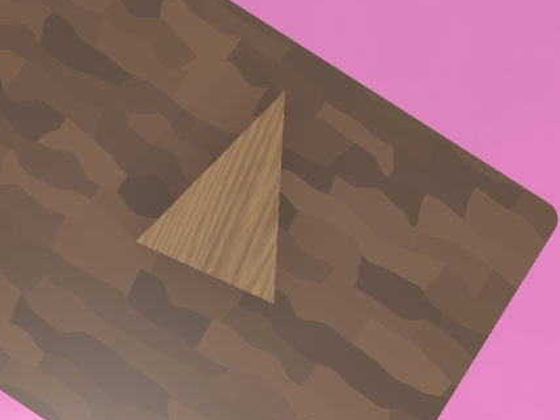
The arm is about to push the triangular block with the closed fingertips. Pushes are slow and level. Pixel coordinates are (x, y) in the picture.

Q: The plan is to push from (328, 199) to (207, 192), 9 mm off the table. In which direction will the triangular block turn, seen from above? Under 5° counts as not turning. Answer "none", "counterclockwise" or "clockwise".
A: counterclockwise
